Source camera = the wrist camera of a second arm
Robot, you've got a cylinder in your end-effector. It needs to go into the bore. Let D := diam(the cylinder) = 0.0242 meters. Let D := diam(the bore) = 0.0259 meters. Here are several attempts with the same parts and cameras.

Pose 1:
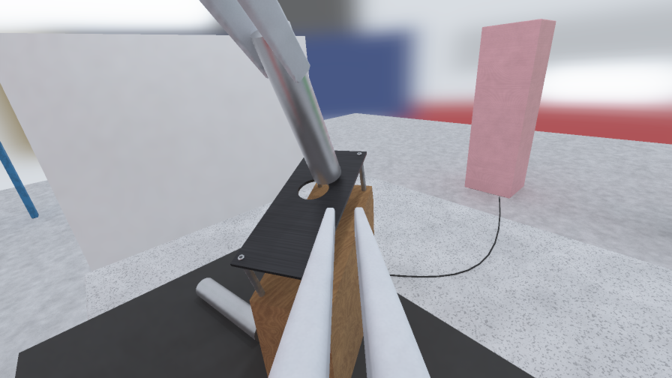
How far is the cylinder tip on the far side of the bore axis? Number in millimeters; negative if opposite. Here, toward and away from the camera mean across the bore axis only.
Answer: 10.3
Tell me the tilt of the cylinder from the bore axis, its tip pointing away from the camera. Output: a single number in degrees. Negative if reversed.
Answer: 4.6
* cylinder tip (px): (327, 174)

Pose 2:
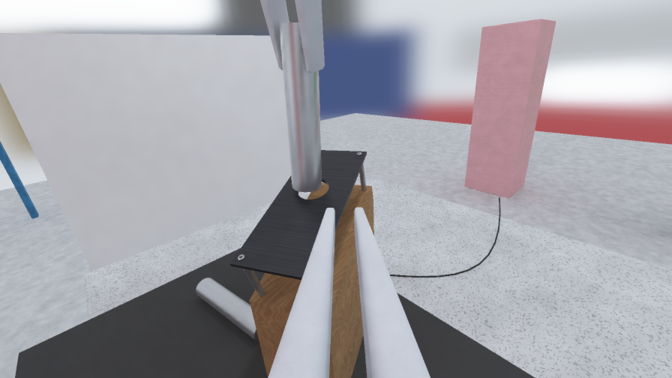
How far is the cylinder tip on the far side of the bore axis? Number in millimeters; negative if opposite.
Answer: 3.0
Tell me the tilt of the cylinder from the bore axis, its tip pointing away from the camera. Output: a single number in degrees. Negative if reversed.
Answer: -8.8
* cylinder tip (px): (307, 185)

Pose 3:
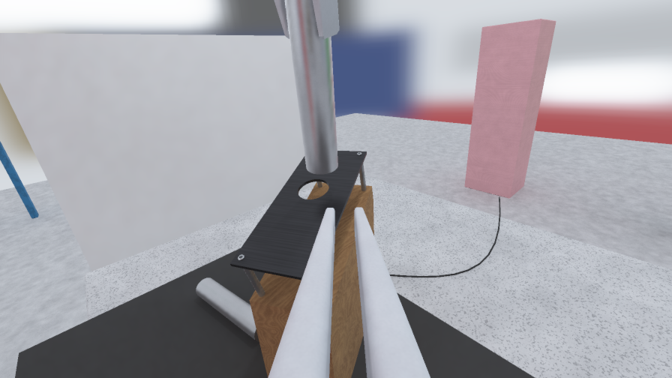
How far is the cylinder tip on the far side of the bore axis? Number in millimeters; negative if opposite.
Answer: -4.3
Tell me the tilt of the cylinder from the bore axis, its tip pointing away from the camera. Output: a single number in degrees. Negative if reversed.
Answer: -1.8
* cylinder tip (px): (322, 165)

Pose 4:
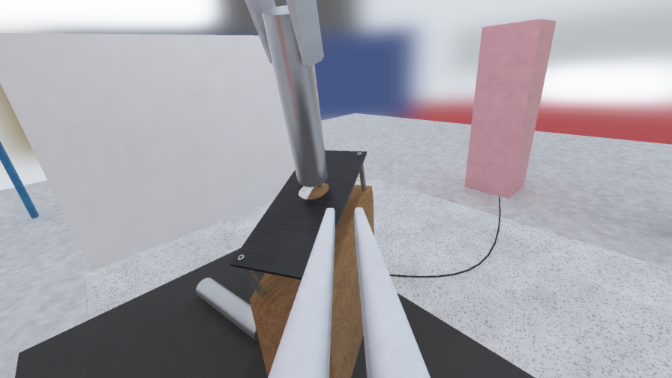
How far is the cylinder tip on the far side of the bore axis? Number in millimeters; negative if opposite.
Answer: 0.6
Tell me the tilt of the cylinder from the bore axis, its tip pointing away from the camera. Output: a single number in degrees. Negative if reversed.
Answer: 5.1
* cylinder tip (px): (312, 176)

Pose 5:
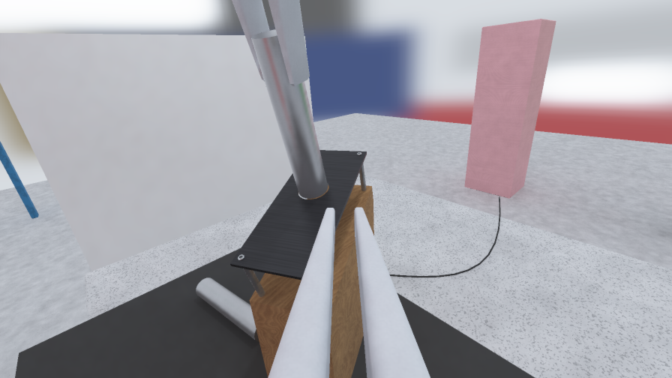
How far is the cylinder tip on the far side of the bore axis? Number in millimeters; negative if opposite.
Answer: 0.0
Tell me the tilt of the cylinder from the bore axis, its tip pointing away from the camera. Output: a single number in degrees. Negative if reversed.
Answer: 0.0
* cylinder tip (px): (313, 188)

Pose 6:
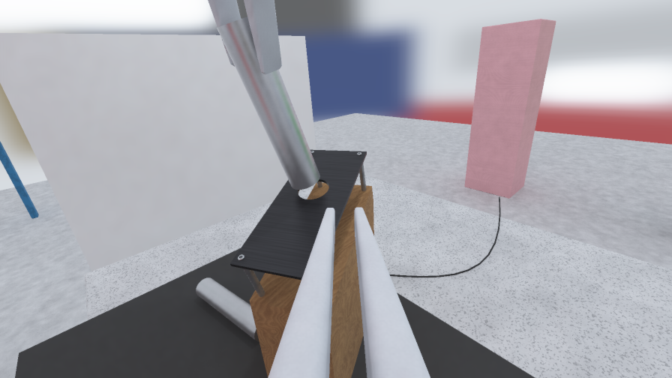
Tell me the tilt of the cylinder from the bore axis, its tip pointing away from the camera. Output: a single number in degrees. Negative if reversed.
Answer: -4.9
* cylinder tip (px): (305, 180)

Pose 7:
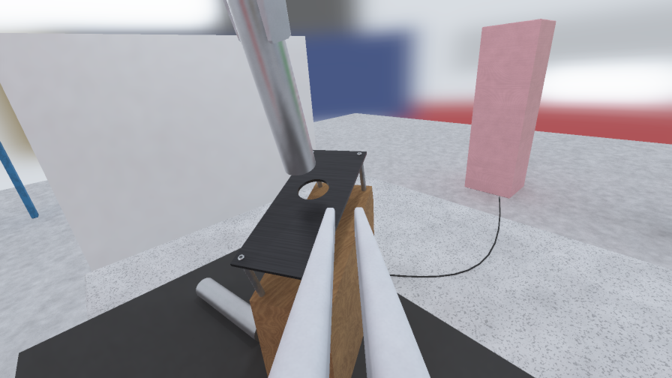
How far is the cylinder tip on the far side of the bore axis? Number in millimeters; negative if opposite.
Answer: -0.5
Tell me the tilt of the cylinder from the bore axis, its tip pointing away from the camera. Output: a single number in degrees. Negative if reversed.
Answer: 1.8
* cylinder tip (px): (300, 165)

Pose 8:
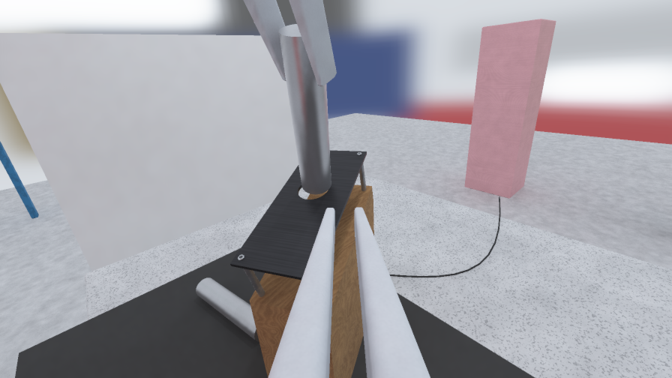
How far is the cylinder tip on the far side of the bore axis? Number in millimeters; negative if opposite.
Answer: 2.5
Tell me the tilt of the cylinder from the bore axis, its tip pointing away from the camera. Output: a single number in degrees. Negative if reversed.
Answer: 7.6
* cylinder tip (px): (316, 183)
